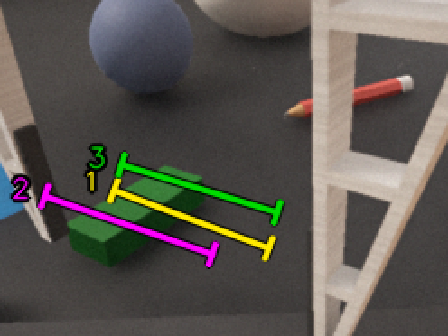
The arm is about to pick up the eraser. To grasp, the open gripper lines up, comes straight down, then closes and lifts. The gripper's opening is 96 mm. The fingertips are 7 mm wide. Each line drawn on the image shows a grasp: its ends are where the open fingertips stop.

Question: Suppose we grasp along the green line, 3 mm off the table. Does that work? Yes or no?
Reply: No
